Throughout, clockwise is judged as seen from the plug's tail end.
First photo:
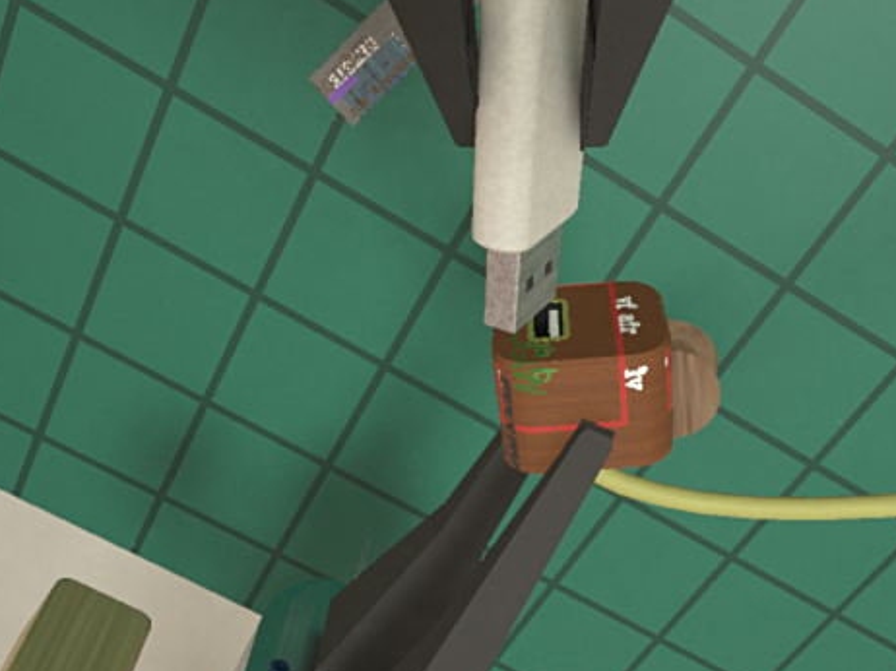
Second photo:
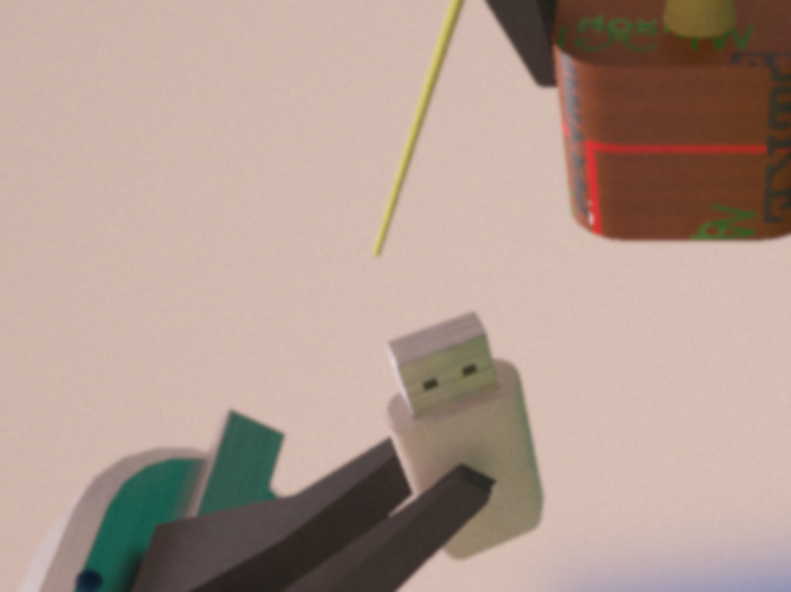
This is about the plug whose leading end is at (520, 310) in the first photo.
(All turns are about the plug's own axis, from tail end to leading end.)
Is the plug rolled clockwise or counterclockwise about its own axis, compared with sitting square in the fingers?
Clockwise
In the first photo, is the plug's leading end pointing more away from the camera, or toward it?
Away
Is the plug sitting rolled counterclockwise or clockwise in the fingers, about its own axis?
Clockwise
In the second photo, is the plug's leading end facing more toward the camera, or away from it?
Toward
